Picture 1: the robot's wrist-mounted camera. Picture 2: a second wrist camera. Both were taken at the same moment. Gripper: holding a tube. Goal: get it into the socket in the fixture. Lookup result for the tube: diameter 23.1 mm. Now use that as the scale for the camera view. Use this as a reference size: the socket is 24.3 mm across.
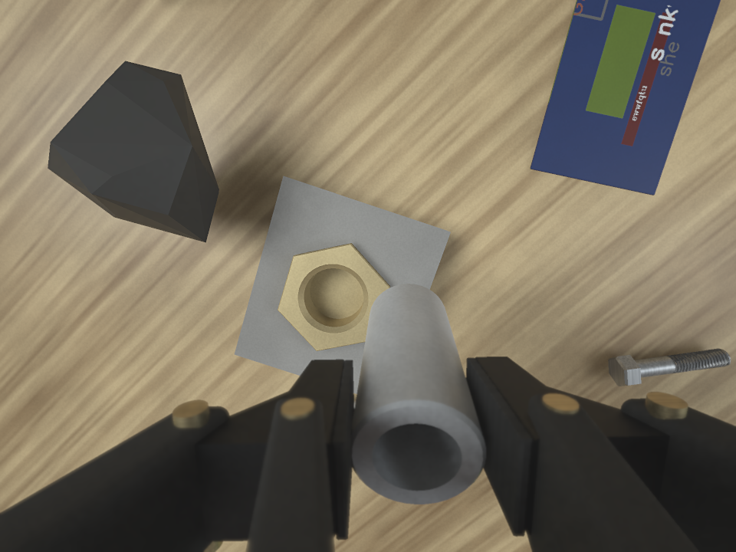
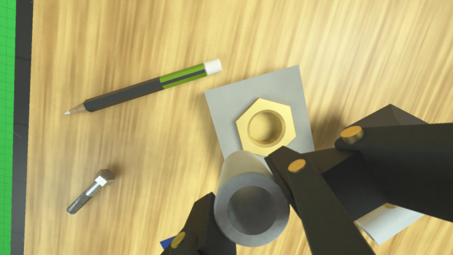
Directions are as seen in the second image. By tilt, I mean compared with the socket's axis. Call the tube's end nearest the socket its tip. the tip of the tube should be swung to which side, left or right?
left

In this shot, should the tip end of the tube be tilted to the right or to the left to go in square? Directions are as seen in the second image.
It should be tilted to the left.

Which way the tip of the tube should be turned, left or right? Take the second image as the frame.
It should be turned to the left.

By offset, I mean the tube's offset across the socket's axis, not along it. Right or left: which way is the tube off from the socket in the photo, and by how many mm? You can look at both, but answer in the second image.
Left, 21.8 mm

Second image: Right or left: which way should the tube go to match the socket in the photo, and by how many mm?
Right, 21.8 mm

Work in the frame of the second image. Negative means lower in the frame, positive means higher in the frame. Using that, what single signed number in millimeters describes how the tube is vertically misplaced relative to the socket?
-16.4 mm

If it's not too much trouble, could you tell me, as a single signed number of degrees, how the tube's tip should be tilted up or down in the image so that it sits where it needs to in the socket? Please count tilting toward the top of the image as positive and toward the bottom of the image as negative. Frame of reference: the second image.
+10.8°

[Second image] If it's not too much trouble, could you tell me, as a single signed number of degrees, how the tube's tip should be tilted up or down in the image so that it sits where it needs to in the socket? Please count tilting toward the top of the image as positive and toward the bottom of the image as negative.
+10.8°

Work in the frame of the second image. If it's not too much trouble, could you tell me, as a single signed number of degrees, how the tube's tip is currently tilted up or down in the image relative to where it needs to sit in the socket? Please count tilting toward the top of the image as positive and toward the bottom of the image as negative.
-10.8°
